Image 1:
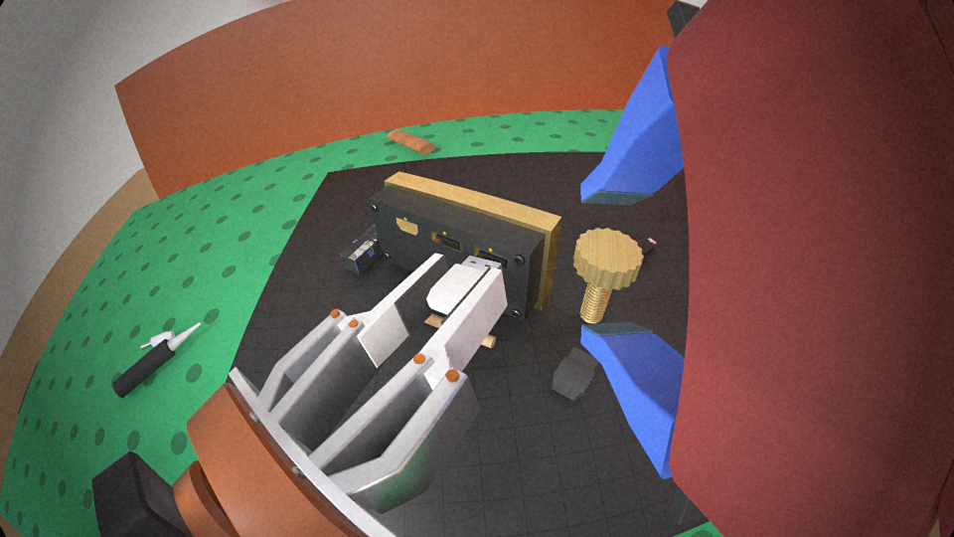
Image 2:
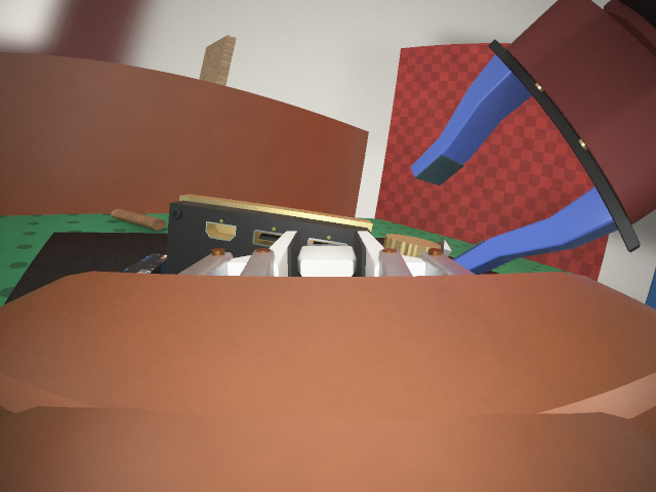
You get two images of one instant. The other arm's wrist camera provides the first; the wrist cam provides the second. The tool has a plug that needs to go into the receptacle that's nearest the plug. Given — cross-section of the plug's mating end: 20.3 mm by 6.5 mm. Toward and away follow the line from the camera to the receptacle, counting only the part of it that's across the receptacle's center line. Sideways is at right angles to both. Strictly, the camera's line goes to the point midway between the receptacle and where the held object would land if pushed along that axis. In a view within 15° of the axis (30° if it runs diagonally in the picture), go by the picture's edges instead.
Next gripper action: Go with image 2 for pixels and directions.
Twist the plug 9° clockwise, as seen from its rear end. Then push it straight in.
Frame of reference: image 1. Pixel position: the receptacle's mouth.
(491,258)
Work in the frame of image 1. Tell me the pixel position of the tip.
(485,263)
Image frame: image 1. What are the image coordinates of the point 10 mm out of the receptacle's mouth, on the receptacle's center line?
(481,269)
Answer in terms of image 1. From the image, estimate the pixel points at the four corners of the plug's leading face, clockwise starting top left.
(469,255), (501,263), (503,272), (471,264)
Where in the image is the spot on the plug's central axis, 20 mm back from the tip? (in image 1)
(465,287)
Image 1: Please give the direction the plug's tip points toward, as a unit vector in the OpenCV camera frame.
[0.53, -0.59, 0.61]
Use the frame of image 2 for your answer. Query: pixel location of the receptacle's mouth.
(327,248)
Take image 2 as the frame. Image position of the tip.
(327,250)
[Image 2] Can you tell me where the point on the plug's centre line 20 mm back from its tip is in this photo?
(326,259)
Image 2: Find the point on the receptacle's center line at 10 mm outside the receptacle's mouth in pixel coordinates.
(327,252)
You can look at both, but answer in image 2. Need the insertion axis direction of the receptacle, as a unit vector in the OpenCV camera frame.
[0.00, -0.20, 0.98]
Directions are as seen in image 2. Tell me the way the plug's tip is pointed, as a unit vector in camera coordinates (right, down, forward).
[0.00, -0.21, 0.98]
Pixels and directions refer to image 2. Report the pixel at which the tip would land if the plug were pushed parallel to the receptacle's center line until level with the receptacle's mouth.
(327,248)
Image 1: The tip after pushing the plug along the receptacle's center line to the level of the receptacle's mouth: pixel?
(491,258)
